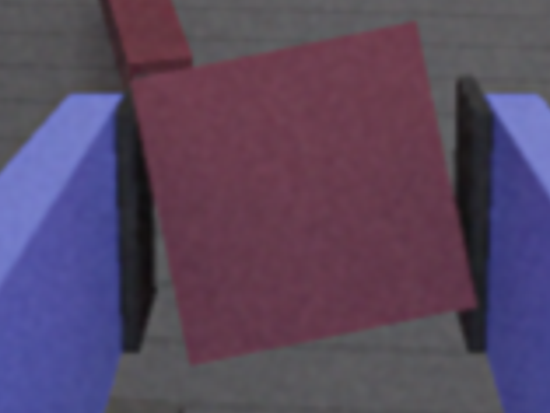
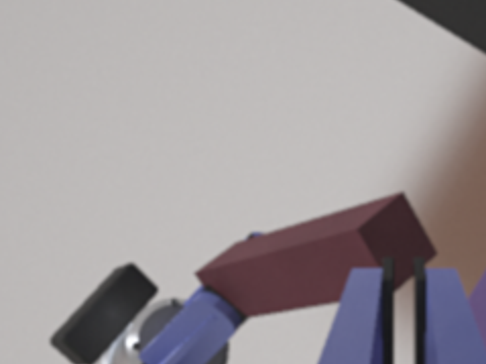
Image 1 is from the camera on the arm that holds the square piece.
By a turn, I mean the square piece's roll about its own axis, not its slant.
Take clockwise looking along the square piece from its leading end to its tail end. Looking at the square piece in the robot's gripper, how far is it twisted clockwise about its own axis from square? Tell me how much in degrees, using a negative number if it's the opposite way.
12
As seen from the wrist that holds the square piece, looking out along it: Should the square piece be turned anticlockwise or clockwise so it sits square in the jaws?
clockwise
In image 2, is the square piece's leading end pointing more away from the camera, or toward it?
toward
